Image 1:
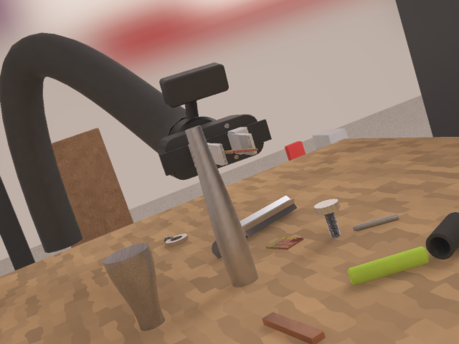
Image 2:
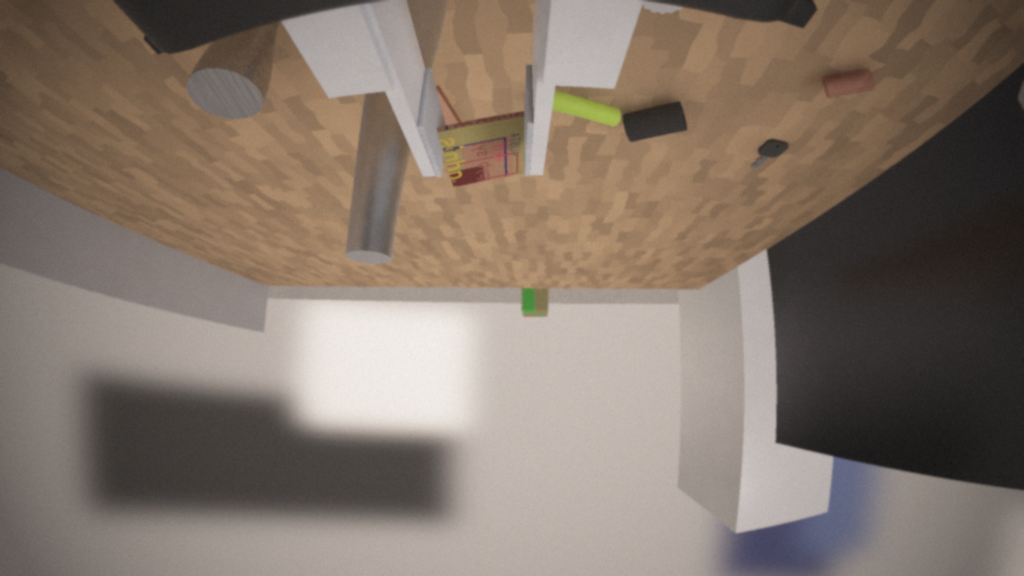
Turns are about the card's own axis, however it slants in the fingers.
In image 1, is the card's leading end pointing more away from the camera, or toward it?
Toward
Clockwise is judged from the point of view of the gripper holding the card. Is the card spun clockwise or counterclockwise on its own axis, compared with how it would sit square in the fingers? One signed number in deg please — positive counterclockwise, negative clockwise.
12
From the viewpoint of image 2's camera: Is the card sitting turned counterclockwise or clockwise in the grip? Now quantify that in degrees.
Counterclockwise, 12°
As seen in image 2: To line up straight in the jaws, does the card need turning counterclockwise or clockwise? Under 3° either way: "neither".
Clockwise
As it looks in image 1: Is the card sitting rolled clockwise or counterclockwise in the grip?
Clockwise
